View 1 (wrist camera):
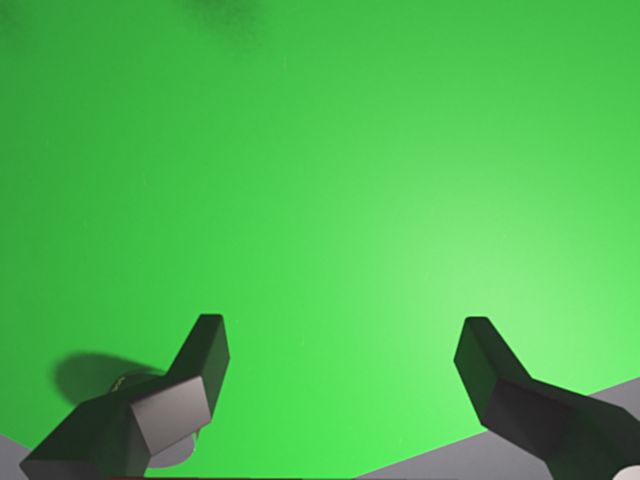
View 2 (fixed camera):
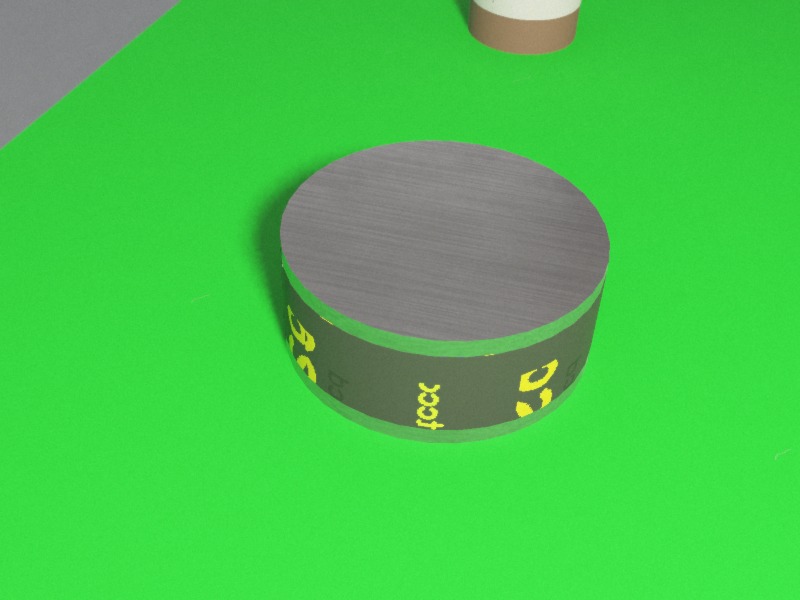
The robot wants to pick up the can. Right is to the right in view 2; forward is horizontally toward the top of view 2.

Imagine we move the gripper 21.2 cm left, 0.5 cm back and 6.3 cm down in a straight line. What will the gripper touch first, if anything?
Nothing
